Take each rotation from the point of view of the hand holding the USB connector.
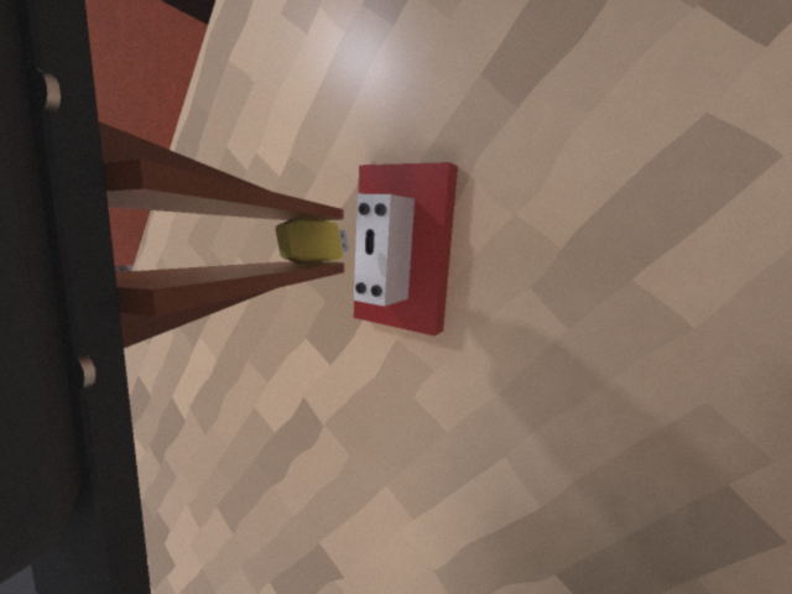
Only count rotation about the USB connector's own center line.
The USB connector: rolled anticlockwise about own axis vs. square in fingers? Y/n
yes
